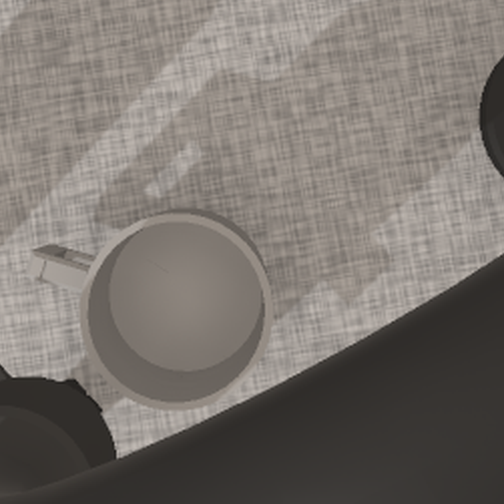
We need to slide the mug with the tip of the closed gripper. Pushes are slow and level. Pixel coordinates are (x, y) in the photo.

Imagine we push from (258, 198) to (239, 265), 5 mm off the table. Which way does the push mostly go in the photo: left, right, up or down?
down

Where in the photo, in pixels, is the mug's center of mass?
(170, 295)

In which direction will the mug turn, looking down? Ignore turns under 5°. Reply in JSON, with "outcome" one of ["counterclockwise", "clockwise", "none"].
{"outcome": "clockwise"}
